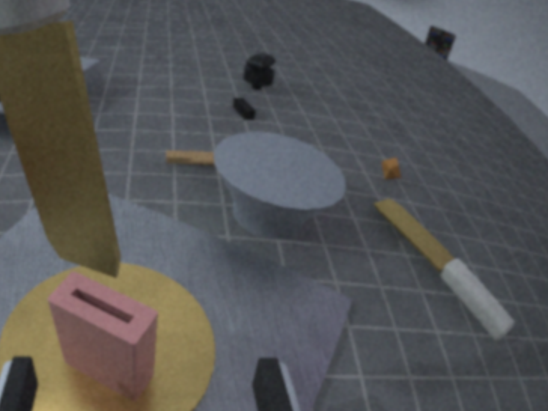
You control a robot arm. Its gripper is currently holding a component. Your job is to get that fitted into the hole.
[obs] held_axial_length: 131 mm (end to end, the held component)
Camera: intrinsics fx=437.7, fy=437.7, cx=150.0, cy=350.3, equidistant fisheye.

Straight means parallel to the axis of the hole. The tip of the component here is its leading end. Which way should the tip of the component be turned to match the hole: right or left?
Left
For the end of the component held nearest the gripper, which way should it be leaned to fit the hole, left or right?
right
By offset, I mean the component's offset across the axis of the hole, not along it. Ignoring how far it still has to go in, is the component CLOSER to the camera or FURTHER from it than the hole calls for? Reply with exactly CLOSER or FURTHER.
CLOSER
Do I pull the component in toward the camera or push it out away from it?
Push it out away from the camera, 13 mm.
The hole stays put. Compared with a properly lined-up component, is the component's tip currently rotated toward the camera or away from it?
The tip is rotated 4° toward the camera.
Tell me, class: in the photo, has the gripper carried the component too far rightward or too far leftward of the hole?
It has carried it too far leftward.
